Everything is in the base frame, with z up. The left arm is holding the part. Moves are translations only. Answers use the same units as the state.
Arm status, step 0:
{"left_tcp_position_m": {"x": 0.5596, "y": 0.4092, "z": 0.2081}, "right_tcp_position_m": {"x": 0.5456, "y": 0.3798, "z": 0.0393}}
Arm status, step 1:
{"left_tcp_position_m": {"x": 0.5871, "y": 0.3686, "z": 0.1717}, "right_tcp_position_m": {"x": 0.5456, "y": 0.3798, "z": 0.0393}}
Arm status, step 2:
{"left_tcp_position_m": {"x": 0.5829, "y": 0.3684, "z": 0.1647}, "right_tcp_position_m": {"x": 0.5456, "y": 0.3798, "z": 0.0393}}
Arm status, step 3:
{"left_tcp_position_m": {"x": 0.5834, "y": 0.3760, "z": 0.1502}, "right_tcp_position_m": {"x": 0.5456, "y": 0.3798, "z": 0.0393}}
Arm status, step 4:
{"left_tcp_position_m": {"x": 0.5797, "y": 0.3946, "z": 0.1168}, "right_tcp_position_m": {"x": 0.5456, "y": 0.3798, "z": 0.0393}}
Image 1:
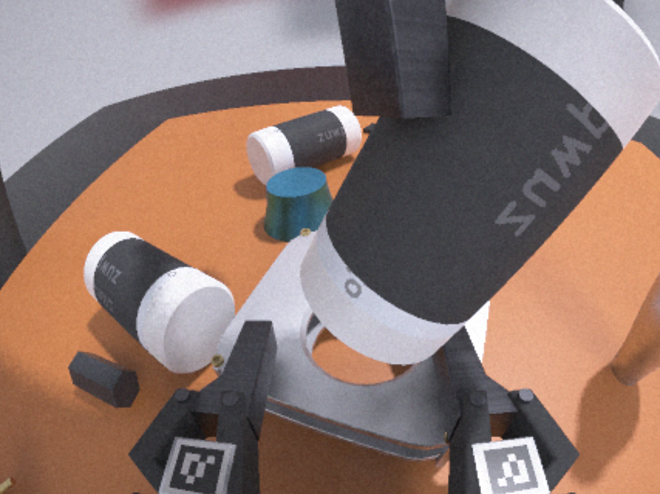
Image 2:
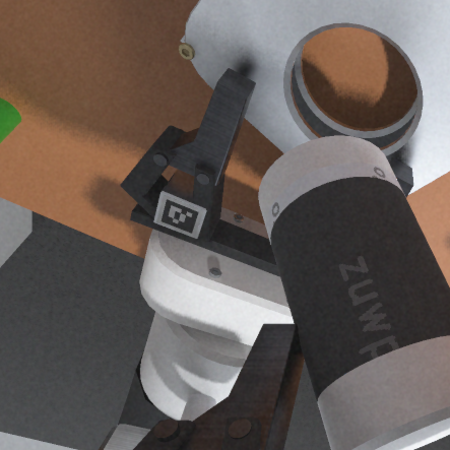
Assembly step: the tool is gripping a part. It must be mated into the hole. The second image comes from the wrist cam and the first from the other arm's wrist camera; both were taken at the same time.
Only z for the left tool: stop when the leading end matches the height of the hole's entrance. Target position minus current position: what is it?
{"x": 0.0000, "y": 0.0000, "z": -0.0328}
